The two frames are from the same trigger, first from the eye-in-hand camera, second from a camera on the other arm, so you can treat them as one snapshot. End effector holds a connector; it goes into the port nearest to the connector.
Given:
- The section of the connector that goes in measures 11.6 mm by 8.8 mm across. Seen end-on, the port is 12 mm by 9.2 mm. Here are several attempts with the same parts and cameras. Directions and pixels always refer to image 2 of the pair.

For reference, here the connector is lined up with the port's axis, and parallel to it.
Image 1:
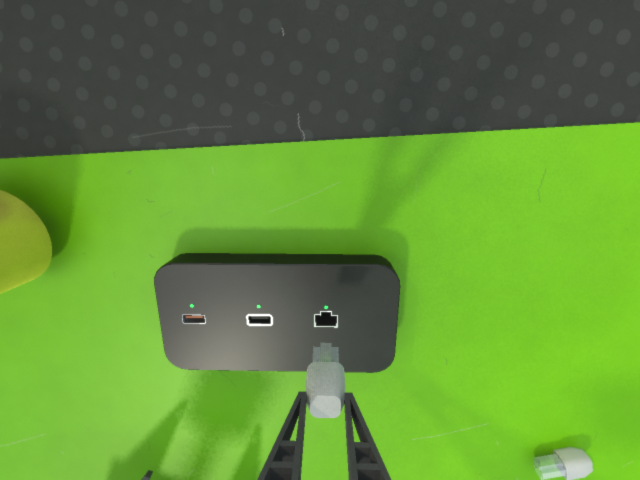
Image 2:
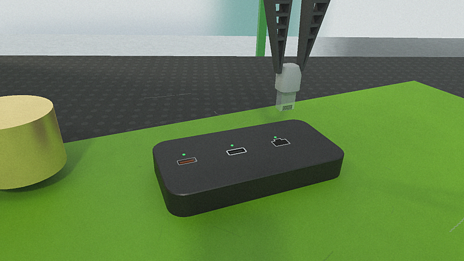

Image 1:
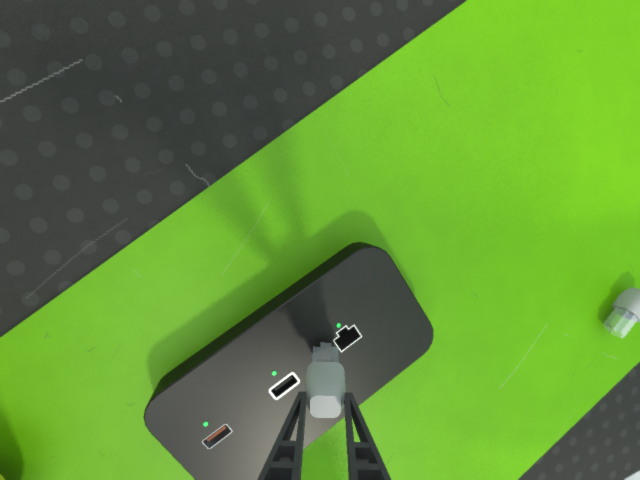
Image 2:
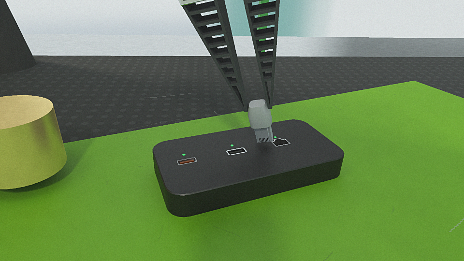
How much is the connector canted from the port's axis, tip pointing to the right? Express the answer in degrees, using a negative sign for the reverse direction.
14
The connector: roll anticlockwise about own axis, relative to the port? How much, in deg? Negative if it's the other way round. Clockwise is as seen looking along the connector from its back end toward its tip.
-33
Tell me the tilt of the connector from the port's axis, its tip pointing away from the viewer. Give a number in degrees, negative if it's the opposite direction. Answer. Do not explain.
9
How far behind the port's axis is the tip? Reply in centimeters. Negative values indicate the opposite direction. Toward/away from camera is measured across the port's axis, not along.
-0.4
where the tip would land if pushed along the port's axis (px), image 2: (264, 143)

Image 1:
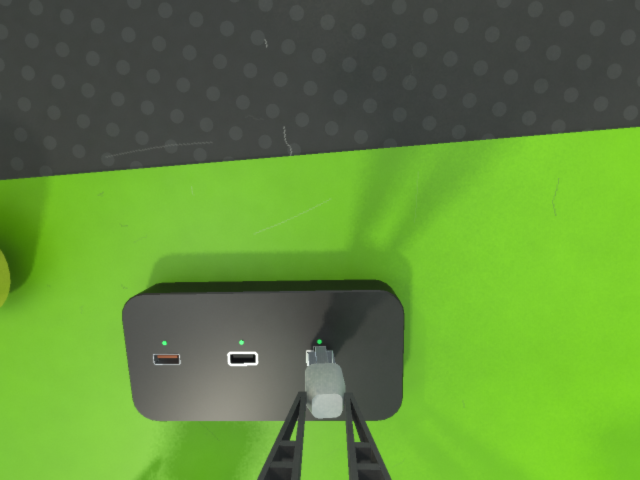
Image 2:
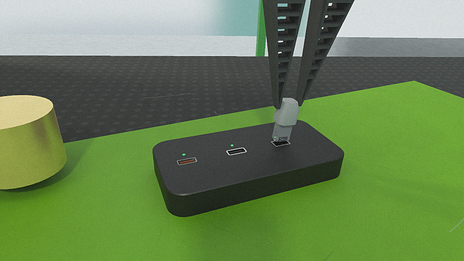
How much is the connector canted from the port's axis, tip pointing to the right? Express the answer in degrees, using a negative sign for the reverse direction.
-6
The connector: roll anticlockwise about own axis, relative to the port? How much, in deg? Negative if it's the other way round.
-2
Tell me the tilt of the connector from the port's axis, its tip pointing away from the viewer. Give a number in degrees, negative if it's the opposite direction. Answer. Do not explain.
-2
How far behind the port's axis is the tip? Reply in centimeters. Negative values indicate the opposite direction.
0.1
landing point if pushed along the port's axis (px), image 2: (280, 141)

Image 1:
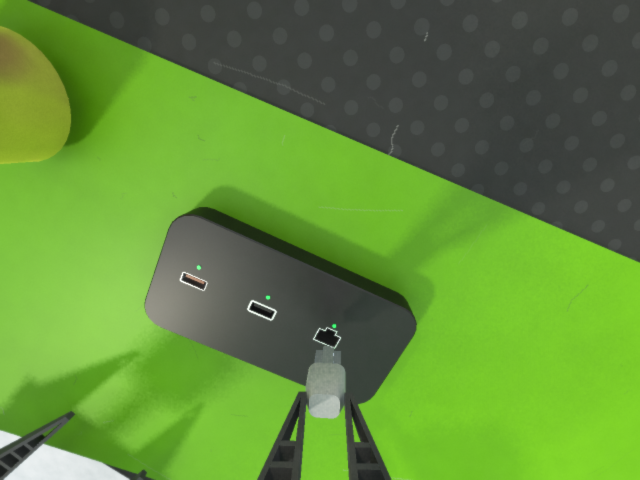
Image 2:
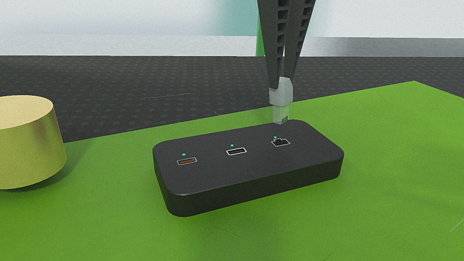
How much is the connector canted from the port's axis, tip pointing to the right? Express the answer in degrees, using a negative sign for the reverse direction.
6
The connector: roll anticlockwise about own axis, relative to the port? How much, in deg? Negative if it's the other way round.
25
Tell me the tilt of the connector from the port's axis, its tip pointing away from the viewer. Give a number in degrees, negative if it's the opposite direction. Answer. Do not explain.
-1
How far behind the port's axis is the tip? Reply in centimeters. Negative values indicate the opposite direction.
0.2
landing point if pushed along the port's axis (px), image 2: (278, 141)
